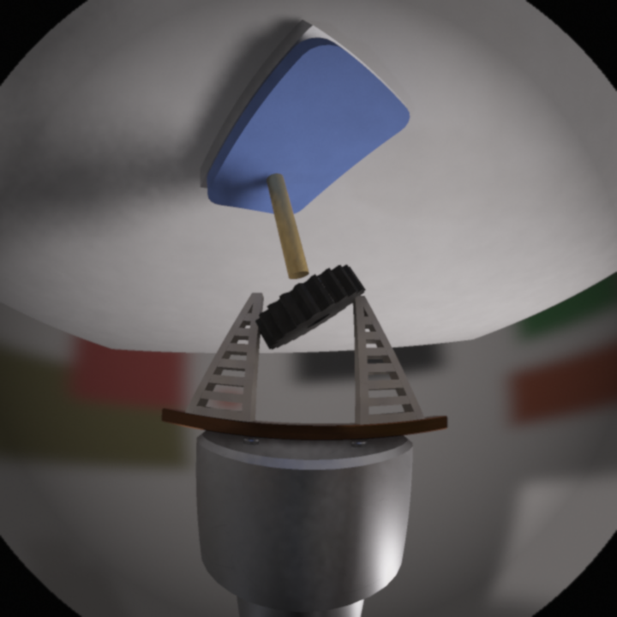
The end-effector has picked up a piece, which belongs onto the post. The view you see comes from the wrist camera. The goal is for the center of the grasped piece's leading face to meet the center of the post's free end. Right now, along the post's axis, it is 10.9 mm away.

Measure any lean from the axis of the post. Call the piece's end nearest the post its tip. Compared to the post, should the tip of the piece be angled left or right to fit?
Right.
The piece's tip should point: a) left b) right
b
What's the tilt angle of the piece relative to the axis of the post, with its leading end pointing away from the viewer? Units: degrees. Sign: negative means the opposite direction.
0.3
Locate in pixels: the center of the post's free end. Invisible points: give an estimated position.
[299, 275]
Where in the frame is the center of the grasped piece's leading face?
[303, 297]
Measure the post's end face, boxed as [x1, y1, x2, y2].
[288, 271, 309, 279]
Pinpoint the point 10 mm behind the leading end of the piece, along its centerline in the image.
[315, 316]
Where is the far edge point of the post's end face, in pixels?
[299, 278]
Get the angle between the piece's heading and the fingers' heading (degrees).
34.7
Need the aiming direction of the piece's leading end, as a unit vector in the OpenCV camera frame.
[-0.52, -0.84, 0.16]
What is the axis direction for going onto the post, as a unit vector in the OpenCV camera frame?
[-0.24, -0.96, 0.17]
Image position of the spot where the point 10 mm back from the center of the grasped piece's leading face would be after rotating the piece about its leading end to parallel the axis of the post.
[309, 318]
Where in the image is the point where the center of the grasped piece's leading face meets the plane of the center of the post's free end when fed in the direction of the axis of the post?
[298, 275]
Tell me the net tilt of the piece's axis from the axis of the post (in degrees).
17.6
